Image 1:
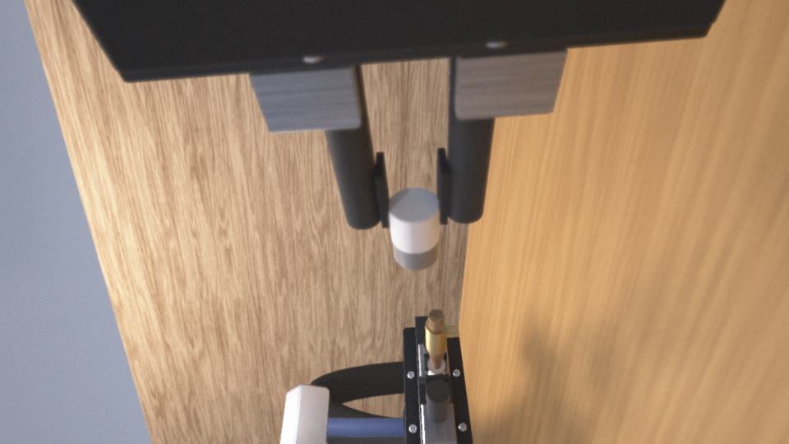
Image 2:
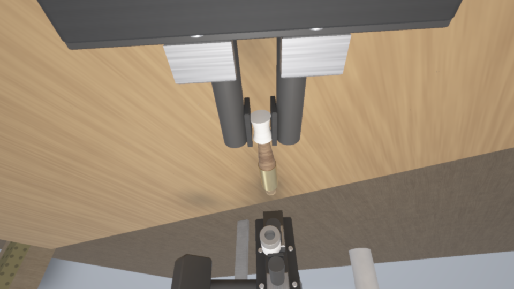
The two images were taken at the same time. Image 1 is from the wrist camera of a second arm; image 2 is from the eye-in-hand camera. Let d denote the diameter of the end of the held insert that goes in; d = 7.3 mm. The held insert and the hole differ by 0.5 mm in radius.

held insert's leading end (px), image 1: [436, 315]
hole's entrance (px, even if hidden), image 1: [416, 252]
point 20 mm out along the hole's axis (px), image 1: [418, 284]
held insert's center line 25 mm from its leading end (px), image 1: [436, 342]
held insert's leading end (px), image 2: [271, 190]
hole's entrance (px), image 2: [269, 234]
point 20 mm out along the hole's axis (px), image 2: [268, 223]
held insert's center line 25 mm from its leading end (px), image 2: [267, 167]
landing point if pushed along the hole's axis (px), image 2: [273, 225]
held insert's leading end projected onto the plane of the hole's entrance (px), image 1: [436, 243]
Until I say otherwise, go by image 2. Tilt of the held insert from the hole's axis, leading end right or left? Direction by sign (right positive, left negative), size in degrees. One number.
2
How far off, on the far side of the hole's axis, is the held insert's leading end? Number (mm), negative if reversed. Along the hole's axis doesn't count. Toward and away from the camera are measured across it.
7.3
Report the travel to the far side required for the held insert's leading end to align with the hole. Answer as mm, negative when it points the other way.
-7.3
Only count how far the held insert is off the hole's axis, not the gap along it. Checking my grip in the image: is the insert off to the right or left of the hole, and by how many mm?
Right, 4.0 mm
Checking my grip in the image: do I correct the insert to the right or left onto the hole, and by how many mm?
Left, 4.0 mm
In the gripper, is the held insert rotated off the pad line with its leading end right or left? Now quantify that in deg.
4 degrees right
